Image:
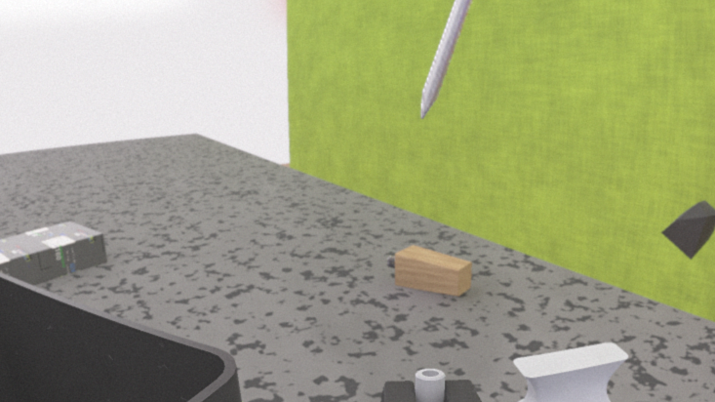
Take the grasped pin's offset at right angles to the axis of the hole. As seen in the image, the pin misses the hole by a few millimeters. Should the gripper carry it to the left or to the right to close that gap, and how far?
To the right, 2 mm
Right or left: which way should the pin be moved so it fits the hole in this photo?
right
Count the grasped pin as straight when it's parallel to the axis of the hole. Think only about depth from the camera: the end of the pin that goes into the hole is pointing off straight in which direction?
Away from the camera
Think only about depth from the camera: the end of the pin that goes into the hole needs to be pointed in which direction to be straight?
Toward the camera
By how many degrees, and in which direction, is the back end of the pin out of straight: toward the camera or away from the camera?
8°, toward the camera
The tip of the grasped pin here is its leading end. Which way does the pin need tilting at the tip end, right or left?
Right
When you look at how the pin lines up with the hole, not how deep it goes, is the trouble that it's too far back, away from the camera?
No
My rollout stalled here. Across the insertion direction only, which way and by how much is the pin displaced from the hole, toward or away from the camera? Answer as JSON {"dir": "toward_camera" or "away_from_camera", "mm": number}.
{"dir": "toward_camera", "mm": 4}
